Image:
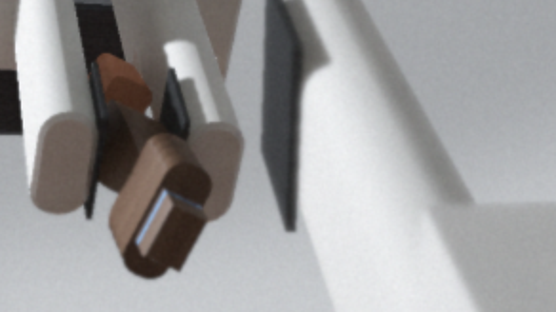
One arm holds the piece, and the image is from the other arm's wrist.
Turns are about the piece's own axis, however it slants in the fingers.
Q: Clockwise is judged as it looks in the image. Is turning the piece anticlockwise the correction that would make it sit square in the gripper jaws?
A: Yes

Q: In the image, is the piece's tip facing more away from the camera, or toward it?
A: Toward

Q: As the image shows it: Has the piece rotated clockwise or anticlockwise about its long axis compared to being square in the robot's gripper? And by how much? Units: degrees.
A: Clockwise, 22 deg

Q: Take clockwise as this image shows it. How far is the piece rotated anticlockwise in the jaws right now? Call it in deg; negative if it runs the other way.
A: -22

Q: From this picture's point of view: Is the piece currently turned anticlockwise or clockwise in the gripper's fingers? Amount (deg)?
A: Clockwise, 22 deg
